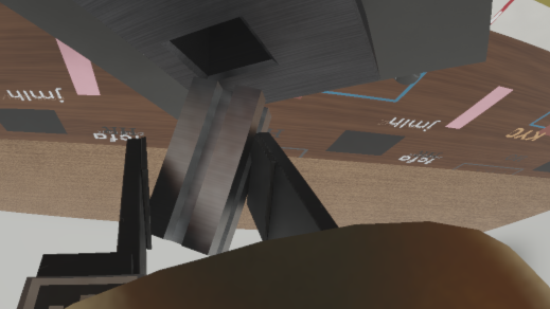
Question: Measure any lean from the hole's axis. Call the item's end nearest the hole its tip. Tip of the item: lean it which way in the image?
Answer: Left

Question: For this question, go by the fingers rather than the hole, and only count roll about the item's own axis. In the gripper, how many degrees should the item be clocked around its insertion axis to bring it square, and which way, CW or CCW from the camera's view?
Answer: 24° CW

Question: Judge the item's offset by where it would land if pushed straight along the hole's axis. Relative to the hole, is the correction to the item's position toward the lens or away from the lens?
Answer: Toward the lens

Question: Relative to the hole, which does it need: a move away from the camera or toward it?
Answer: toward

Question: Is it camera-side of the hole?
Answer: No.

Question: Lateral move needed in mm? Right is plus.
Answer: -3.5 mm

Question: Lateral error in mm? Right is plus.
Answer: 3.5 mm

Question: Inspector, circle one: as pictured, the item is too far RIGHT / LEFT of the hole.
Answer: Right

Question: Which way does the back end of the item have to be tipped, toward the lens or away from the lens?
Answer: Toward the lens

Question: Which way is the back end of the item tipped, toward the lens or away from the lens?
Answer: Away from the lens

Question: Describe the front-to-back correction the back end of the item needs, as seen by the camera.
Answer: Leaning toward the camera

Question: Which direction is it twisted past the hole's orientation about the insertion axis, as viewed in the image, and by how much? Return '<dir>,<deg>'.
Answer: clockwise,15

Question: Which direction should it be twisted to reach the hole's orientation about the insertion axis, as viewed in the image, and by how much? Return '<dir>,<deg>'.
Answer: counterclockwise,15

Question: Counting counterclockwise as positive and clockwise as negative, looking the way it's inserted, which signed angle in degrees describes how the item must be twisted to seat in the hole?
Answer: 15°
